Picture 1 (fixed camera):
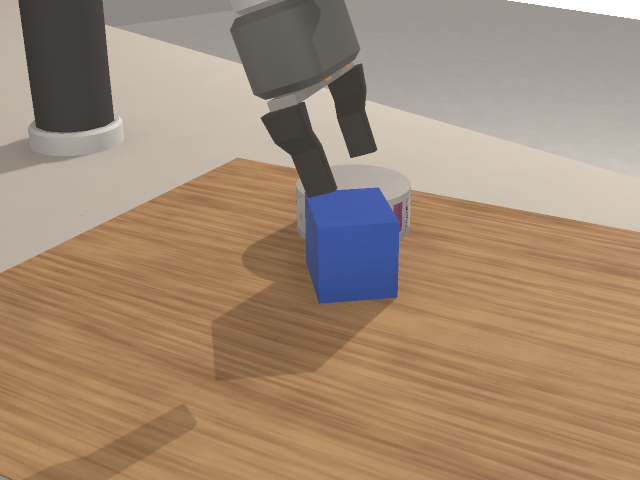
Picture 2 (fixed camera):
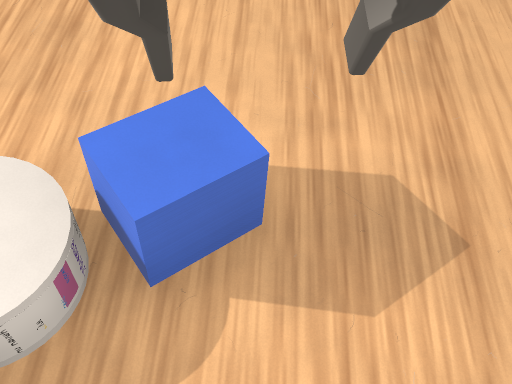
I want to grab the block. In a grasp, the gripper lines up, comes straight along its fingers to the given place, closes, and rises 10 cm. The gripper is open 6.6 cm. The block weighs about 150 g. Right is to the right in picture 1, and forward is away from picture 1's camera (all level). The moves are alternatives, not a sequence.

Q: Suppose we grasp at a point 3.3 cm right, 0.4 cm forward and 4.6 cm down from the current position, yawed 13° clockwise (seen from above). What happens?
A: It slips out as the fingers close.

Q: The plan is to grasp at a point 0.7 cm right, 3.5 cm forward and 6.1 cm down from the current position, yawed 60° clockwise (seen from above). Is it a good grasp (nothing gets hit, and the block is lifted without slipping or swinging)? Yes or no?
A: Yes

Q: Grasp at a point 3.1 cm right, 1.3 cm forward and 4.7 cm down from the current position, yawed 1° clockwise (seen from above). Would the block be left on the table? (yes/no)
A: yes

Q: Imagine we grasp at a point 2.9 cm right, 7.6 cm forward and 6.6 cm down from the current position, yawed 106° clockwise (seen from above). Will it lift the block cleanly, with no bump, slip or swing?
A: No

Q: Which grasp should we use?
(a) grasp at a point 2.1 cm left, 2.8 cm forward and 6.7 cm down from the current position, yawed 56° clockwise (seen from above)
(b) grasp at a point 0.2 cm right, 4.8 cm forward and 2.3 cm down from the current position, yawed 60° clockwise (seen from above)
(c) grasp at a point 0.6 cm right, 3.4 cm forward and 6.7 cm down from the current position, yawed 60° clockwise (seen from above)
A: (c)

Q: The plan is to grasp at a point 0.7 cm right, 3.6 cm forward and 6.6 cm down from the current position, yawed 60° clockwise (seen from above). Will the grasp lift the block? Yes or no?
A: Yes

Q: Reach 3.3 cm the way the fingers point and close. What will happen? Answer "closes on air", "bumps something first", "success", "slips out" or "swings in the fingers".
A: closes on air

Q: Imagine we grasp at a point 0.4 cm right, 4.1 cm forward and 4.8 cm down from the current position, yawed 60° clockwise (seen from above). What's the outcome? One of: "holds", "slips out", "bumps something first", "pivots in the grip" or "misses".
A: holds

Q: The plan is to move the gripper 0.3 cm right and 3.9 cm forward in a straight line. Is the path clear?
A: Yes.

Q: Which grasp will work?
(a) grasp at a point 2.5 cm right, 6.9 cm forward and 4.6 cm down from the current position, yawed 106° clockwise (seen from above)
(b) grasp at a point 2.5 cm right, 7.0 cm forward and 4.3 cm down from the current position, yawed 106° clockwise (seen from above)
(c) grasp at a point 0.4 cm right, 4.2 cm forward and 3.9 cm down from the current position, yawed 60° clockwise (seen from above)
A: (c)

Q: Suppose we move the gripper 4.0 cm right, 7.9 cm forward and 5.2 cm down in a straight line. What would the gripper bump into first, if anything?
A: The block

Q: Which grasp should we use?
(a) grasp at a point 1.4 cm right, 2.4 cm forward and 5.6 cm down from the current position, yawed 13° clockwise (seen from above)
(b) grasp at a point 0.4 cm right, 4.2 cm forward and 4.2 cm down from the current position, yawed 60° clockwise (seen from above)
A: (b)

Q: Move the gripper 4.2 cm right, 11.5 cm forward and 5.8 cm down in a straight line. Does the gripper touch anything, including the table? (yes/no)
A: yes

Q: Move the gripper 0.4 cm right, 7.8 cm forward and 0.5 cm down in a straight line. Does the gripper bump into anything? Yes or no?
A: No
